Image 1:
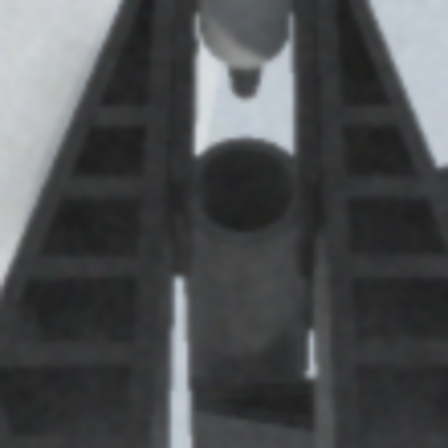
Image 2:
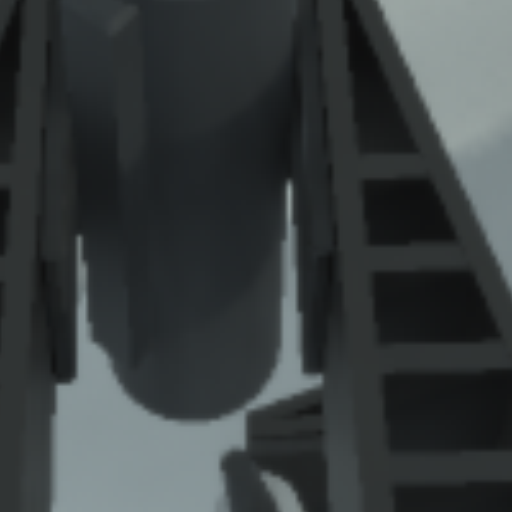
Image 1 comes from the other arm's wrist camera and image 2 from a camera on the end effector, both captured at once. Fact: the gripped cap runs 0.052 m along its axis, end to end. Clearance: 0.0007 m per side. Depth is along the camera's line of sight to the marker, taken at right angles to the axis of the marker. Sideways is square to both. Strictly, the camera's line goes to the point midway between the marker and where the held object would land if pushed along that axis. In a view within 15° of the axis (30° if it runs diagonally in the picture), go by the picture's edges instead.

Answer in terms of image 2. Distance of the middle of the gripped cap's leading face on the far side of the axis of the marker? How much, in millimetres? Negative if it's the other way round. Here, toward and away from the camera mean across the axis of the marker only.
-0.2
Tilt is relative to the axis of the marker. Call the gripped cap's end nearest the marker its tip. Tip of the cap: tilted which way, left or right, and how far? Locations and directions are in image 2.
9.7° to the left
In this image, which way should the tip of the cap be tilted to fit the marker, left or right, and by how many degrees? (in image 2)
Right, 9.7 degrees
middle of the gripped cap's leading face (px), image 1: (245, 188)
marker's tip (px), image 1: (245, 86)
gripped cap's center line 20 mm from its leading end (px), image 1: (244, 292)
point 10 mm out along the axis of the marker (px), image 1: (244, 134)
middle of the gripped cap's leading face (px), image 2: (194, 341)
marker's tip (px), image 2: (235, 463)
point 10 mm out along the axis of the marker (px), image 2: (214, 409)
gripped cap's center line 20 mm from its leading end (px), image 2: (191, 201)
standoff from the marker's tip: 21.7 mm
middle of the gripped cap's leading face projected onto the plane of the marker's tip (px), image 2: (240, 463)
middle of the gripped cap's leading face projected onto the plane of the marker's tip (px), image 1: (245, 91)
